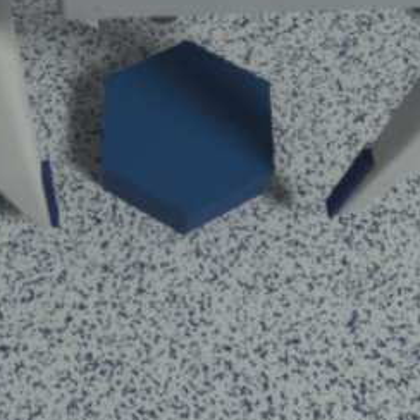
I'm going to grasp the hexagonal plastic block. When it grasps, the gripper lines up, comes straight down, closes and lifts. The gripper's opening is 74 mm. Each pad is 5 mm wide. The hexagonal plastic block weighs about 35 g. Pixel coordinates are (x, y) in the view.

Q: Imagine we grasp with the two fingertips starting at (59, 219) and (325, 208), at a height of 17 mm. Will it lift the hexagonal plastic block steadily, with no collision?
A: No
